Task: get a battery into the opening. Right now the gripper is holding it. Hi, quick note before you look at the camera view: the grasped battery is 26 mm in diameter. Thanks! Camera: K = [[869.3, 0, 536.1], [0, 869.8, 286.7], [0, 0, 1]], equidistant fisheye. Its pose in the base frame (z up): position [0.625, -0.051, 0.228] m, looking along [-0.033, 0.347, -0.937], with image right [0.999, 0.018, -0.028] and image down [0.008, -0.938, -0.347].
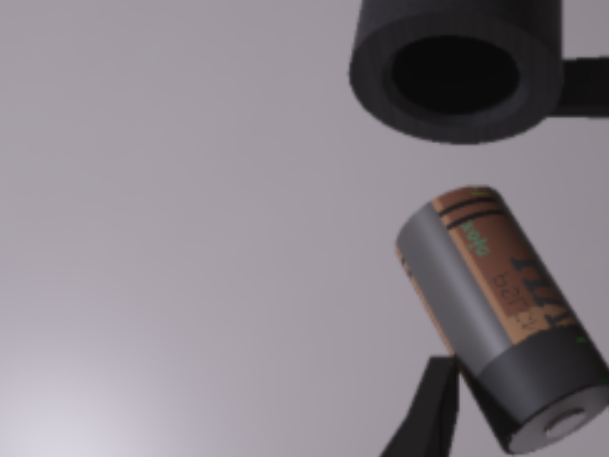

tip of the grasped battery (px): x=449, y=225
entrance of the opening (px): x=454, y=84
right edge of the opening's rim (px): x=519, y=90
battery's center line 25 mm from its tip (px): x=502, y=317
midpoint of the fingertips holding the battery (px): x=535, y=378
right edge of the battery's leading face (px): x=502, y=206
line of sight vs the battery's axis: 59 degrees
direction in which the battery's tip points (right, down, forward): [-0.48, -0.78, 0.41]
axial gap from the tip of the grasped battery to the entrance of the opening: 22.8 mm
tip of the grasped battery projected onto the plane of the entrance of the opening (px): x=456, y=139
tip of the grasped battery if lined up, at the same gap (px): x=446, y=175

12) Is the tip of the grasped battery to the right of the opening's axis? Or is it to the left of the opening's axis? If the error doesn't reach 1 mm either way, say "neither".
right

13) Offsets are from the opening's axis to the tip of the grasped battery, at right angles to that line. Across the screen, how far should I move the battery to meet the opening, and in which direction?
1.4 mm to the left

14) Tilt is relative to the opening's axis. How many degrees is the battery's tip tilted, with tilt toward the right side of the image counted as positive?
-29°

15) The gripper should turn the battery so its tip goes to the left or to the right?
So the tip goes to the right.

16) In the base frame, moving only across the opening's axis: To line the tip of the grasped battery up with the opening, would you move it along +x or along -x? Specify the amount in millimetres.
1.8 mm +x

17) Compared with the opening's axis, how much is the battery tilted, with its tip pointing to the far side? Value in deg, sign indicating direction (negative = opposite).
7

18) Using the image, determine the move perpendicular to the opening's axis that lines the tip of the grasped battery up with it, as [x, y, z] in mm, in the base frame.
[1.8, 1.7, 20.0]

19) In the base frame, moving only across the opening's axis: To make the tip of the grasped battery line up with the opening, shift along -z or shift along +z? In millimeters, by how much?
20.0 mm +z

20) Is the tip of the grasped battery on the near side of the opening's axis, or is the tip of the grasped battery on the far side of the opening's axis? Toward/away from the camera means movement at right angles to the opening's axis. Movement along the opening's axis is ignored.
far side

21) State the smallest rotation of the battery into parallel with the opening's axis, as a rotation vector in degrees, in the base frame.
[2, -3, -30]

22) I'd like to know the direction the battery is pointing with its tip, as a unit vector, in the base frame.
[-0.50, 0.86, -0.10]
